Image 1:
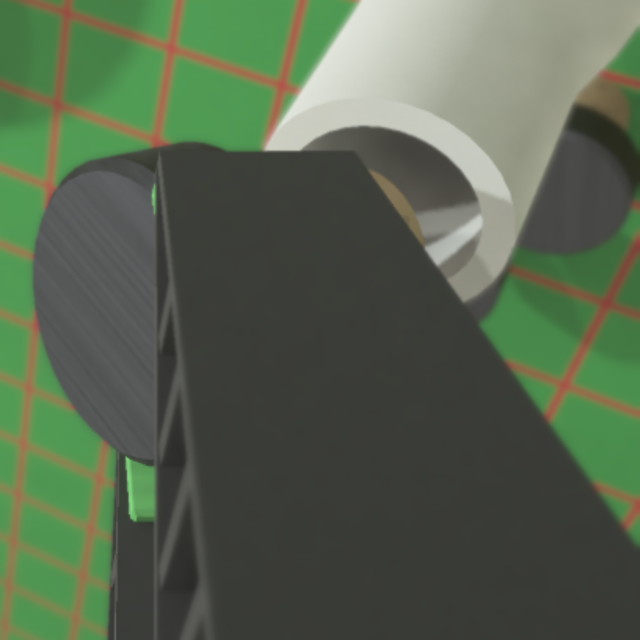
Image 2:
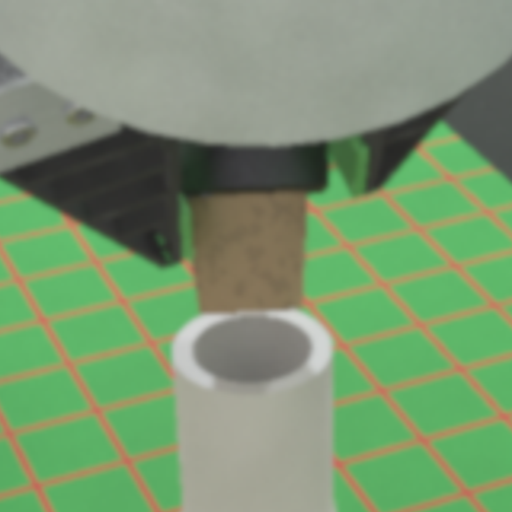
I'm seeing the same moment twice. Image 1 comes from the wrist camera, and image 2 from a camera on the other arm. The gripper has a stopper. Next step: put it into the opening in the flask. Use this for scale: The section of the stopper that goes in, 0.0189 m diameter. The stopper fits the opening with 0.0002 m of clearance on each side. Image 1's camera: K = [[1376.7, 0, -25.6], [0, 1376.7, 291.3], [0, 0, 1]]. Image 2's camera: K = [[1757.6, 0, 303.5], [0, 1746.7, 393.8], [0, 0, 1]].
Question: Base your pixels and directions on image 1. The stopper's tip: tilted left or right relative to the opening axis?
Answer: right
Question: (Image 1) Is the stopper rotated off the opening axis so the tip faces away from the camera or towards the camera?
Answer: away
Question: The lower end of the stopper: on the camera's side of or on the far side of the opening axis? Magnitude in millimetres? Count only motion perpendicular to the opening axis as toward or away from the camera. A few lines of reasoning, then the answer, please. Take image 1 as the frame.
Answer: Image 1: tip at (357, 250), opening at (379, 211)
Image 2: tip at (251, 311), opening at (252, 347)
Let g be the gap along the axis, d the offset away from image 1's camera, and s the offset to the right in image 1
s ≈ -0.1 mm
In image 1 it looks 4.2 mm out along the axis: 0.63 g + 0.78 d = 4.2
In image 2 it looks 5.6 mm out along the axis: 0.83 g - 0.14 d - 0.55 s = 5.6
Solving: g = 6.7 mm, d = 0.0 mm
Answer: 0.0 mm
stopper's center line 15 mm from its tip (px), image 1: (238, 283)
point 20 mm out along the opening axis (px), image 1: (310, 340)
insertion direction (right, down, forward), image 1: [0.49, -0.60, 0.63]
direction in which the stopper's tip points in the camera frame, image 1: [0.84, -0.21, 0.51]
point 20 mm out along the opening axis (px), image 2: (248, 238)
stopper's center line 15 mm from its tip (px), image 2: (246, 215)
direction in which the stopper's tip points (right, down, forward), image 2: [0.05, 1.00, 0.08]
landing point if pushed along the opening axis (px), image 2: (252, 347)
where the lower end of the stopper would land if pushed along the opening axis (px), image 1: (378, 209)
